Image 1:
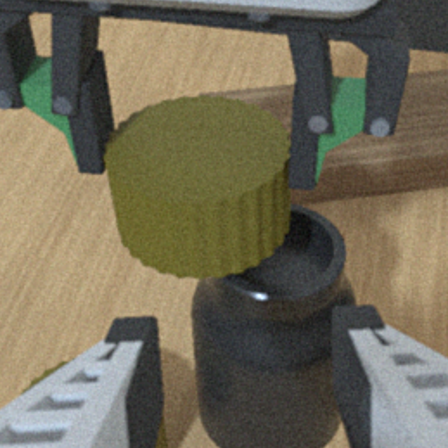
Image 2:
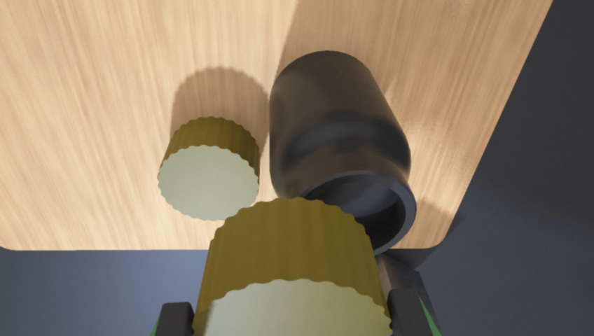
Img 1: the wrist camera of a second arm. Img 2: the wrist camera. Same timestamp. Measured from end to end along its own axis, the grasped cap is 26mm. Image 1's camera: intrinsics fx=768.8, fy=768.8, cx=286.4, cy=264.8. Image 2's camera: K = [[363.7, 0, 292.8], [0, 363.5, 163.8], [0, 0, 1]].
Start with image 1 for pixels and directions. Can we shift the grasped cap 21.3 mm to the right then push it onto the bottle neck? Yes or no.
Yes. It's already straight, so go ahead.
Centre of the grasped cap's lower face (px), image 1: [204, 219]
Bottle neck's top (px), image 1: [277, 246]
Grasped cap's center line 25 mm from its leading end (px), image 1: [198, 147]
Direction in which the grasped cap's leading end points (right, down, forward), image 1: [-0.01, 0.72, 0.69]
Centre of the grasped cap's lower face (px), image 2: [290, 258]
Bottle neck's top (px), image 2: [353, 222]
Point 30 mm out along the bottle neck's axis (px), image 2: [373, 305]
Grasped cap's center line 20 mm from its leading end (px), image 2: [291, 318]
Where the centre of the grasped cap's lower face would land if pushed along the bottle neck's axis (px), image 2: [288, 230]
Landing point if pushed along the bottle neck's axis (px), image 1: [206, 246]
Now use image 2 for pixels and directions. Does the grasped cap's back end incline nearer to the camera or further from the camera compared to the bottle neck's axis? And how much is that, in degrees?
Nearer, 2 degrees
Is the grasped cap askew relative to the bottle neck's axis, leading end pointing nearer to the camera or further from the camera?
Further
